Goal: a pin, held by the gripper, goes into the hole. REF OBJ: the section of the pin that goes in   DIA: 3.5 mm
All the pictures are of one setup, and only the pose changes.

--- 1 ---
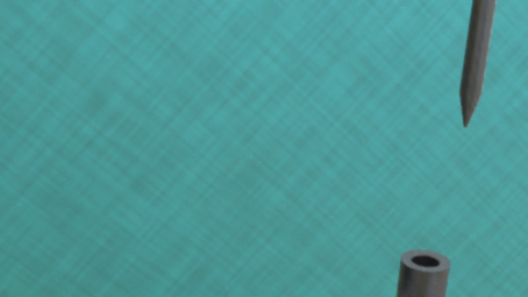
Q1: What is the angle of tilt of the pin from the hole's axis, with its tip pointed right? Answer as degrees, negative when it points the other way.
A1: 0

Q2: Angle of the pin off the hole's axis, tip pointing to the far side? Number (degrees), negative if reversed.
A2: 0

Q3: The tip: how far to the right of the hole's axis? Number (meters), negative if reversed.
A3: 0.0032

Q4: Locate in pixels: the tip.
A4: (465, 127)

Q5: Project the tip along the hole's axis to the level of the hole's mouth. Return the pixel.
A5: (445, 258)

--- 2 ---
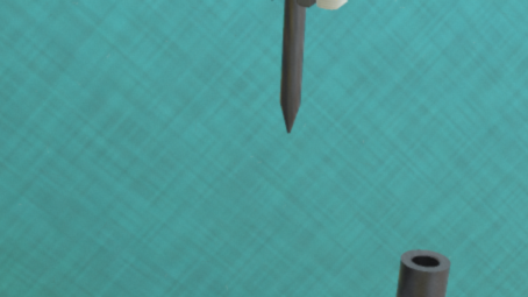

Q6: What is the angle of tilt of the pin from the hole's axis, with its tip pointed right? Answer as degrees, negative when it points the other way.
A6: 0

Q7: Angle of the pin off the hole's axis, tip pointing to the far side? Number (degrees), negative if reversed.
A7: 0

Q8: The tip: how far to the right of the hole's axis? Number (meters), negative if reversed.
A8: -0.0250

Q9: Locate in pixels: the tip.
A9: (288, 133)

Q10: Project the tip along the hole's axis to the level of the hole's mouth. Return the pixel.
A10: (284, 206)

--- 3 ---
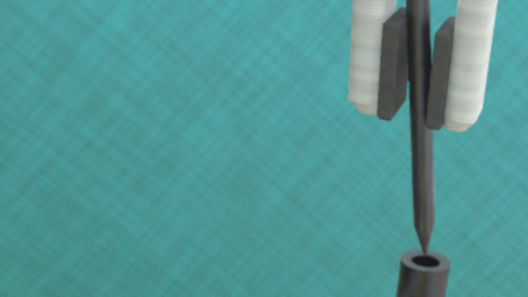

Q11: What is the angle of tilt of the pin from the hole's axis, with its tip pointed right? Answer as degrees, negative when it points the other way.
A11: 9

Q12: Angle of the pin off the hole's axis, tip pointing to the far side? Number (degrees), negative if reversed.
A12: -2

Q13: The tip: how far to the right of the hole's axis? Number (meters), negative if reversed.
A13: -0.0003

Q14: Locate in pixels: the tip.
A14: (424, 253)

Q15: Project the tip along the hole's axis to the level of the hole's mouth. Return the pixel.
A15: (423, 263)

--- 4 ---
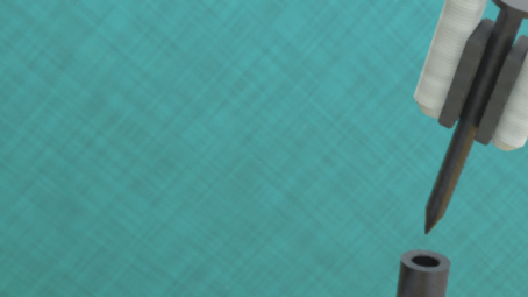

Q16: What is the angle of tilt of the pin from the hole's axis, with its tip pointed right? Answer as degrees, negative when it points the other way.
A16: -11

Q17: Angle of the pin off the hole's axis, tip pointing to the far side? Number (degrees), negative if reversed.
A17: 15

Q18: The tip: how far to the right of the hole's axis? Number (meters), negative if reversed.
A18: -0.0006

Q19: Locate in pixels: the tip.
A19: (426, 233)

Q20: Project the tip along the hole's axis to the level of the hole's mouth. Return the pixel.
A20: (424, 247)

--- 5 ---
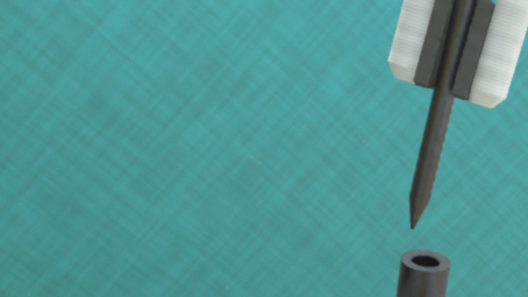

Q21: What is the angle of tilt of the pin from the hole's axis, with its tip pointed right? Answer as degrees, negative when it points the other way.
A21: -6

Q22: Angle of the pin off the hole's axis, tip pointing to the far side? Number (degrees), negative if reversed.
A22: -4

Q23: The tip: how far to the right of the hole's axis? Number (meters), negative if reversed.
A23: -0.0029

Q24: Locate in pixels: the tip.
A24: (412, 229)

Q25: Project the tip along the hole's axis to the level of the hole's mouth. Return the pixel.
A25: (408, 257)

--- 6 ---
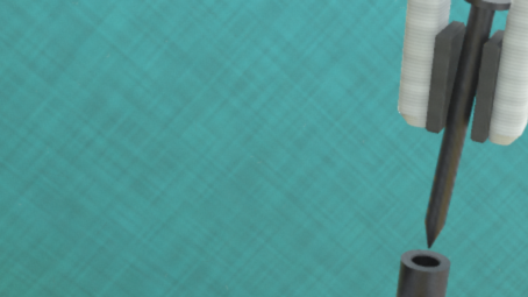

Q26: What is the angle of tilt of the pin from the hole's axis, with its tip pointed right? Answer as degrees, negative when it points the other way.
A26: -4

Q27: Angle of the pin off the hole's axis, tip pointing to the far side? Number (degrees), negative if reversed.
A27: 11

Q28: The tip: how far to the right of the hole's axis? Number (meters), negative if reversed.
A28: 0.0002

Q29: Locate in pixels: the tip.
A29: (429, 247)

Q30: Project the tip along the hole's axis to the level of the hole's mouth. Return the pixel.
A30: (428, 254)

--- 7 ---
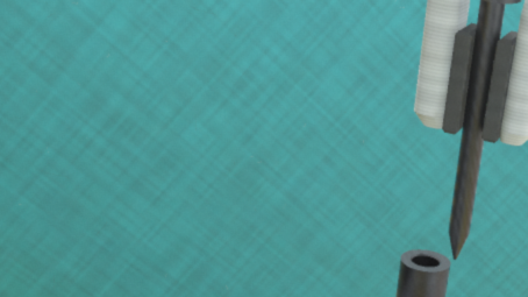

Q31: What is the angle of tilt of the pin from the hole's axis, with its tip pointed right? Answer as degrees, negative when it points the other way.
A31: 1

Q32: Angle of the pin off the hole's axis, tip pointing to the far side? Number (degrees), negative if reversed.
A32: 7

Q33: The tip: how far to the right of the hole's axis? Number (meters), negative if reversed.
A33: 0.0048

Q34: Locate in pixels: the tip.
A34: (454, 259)

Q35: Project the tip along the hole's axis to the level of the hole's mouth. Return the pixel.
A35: (453, 267)

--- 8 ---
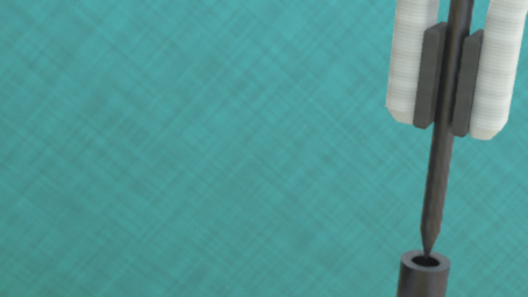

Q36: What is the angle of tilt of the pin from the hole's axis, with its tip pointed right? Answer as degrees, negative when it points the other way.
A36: 0

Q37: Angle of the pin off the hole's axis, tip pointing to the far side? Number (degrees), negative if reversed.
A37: 0

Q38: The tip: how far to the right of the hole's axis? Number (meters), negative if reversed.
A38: 0.0000

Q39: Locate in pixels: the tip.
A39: (426, 257)

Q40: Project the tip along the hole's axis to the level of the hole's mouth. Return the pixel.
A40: (425, 260)
